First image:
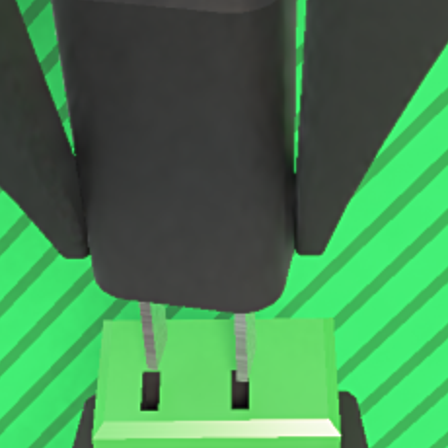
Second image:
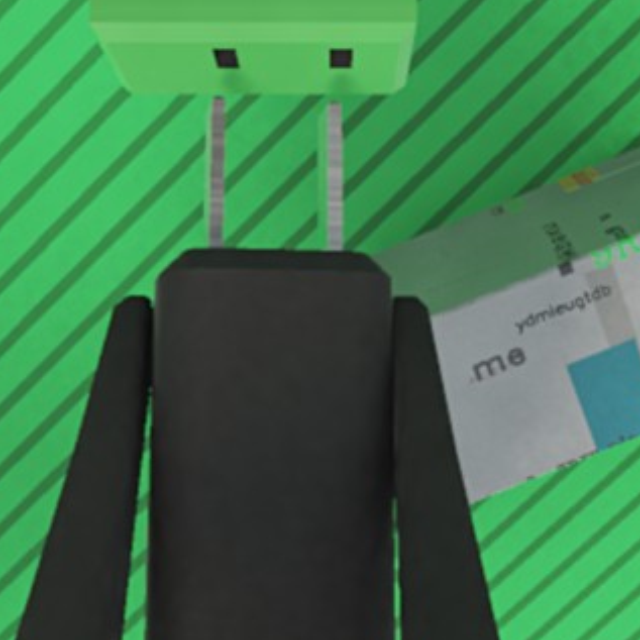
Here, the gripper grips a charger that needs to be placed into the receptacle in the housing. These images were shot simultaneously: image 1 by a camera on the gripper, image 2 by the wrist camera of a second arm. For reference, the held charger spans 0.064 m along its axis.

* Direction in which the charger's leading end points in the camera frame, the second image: [0.00, -0.97, 0.23]
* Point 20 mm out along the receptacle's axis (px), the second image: (281,237)
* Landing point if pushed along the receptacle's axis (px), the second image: (273,62)

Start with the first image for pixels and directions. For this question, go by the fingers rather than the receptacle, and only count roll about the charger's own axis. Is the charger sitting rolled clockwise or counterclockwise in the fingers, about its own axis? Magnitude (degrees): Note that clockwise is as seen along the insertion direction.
10.8° clockwise

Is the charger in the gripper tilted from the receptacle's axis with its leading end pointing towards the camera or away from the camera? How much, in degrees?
0.8° towards
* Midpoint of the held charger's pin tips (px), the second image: (273,105)
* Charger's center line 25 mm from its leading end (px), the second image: (271,332)
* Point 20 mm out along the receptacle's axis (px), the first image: (187,291)
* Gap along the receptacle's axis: 5.0 mm
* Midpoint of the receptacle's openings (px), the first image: (195,390)
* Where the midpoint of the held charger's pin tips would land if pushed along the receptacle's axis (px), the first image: (203,384)

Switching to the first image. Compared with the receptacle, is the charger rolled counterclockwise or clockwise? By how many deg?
10.8° clockwise
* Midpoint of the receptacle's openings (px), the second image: (283,58)

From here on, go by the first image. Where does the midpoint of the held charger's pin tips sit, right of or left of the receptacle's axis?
Right
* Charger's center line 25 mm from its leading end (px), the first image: (192,225)

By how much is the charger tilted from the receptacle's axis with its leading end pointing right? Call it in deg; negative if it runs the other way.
0.0
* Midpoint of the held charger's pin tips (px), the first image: (202,360)

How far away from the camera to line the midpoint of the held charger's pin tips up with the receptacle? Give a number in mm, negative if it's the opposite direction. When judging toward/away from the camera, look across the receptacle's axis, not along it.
-1.0

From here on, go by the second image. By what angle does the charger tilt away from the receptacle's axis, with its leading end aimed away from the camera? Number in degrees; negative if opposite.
-0.8
